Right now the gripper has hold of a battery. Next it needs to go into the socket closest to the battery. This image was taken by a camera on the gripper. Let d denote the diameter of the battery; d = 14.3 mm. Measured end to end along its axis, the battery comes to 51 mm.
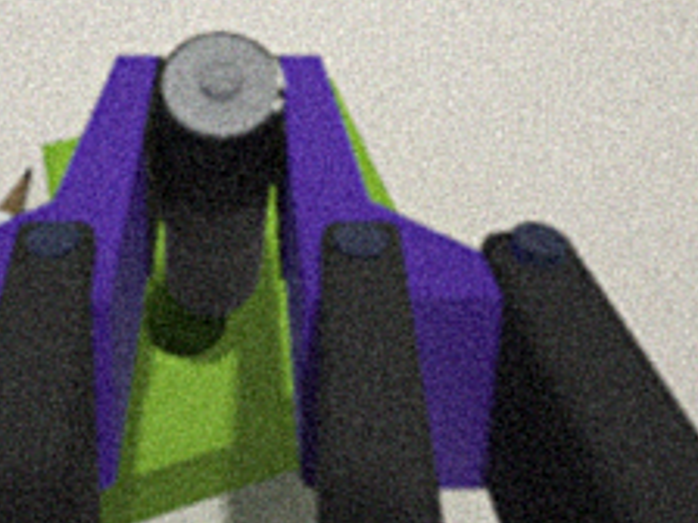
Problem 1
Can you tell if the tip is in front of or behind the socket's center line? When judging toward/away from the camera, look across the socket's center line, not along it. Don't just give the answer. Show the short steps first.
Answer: Tip at (212, 266), socket at (185, 313)
Gap along the axis ≈ 30.3 mm
Pushed straight in, it lands at (213, 365)
Its miss has a component of 53.5 px toward the viewer
Scale that way ≈ 5.85 px/mm
Offset = 53.5 / 5.85 = 9.1 mm
Answer: in front
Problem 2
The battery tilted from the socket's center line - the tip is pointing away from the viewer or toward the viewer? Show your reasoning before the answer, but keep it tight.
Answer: If it were straight, the battery would be seen about 30° from end-on
It's seen about 22° from end-on
Its top leans 30 - 22 = 8° toward the viewer, so its tip points away from the viewer
Answer: away
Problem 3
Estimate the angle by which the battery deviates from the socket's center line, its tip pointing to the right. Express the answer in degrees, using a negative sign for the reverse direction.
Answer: -1
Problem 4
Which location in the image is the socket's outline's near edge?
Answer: (186, 357)
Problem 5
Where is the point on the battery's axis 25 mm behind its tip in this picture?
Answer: (216, 187)
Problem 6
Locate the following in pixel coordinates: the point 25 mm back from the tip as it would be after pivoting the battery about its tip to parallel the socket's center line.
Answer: (212, 163)
